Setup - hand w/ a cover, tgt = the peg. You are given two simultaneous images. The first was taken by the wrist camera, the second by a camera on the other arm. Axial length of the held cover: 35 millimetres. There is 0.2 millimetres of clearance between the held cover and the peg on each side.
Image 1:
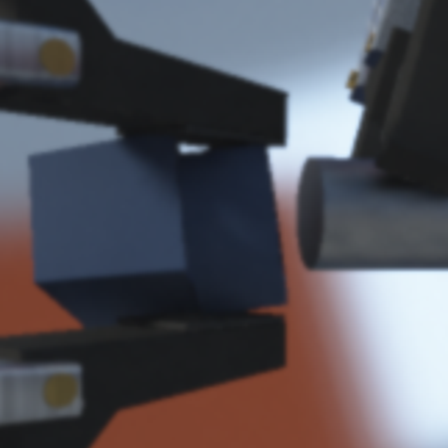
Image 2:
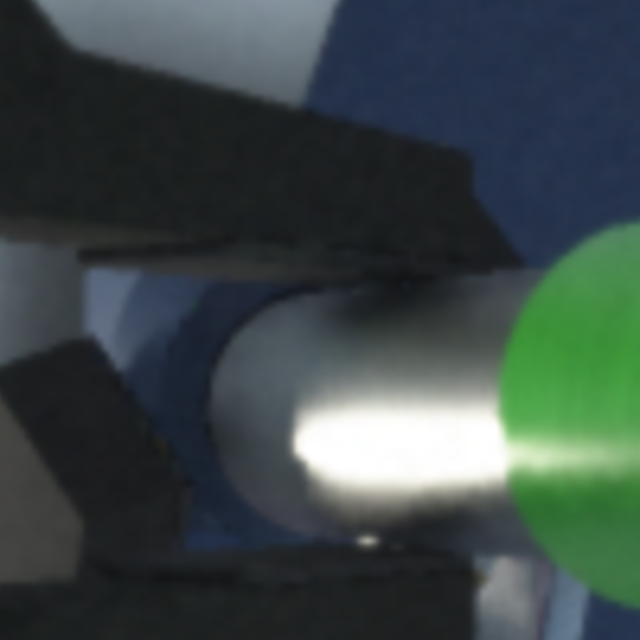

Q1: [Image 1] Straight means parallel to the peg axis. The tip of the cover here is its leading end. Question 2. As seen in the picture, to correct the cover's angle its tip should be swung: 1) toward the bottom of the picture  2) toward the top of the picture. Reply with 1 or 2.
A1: 1
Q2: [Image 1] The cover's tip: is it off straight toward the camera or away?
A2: Toward, by 13°.
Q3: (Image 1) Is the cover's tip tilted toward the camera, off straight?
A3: Yes.
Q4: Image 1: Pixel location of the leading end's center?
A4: (278, 225)
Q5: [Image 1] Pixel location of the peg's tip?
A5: (309, 213)
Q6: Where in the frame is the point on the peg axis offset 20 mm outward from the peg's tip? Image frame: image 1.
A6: (188, 209)
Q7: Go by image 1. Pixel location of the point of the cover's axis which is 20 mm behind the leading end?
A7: (155, 238)
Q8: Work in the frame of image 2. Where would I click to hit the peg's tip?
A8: (327, 415)
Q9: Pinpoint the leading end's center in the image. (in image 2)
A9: (323, 400)
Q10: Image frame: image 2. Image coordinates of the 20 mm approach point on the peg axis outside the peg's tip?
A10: (236, 414)
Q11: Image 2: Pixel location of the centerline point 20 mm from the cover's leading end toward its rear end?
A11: (245, 344)
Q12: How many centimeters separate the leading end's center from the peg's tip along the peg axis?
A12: 0.52 cm
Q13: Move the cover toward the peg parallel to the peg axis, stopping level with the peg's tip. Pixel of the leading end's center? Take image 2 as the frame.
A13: (349, 399)
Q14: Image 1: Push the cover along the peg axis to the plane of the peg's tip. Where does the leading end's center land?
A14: (308, 226)
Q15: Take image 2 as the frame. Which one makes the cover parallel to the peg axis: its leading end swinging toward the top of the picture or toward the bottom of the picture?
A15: Up
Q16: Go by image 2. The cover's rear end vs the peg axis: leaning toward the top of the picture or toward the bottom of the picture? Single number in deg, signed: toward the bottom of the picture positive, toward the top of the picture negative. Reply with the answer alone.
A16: -15
